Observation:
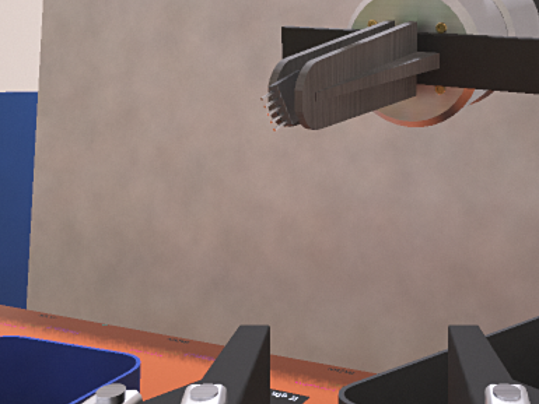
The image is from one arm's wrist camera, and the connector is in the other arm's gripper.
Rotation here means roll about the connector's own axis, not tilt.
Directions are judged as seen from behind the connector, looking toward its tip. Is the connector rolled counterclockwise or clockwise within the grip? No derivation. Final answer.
clockwise
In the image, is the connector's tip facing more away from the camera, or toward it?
toward
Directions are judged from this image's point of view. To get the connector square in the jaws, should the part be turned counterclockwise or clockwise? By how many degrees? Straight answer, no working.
clockwise, 19°
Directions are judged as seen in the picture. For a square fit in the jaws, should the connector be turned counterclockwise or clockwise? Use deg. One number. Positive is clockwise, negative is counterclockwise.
19
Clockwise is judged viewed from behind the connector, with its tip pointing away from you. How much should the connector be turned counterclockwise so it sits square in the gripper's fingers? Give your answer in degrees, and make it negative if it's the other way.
19
